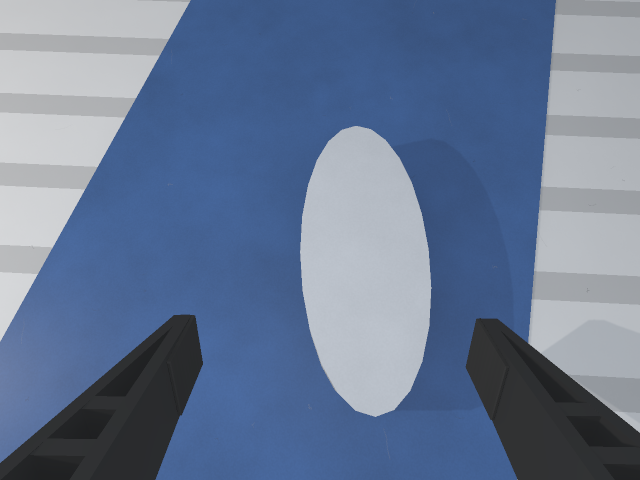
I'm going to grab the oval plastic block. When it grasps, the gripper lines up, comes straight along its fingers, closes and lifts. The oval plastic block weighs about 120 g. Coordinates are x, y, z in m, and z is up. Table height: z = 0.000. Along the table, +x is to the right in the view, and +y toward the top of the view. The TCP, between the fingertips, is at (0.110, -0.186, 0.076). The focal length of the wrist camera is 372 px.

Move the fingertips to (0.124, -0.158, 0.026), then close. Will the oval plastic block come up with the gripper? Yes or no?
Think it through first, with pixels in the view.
Open fingertips: (280, 280) and (449, 282)
Their height above the table: 0.026 m
Way in: clear.
The fingers overlap it by 0.006 m from their tips.
Width at the pads: 0.051 m
Once gripped, the pads press on it about 5° from head-on.
Weight: about 120 g
Center of mass: (361, 259)
The pads can hold that.
Answer: Yes
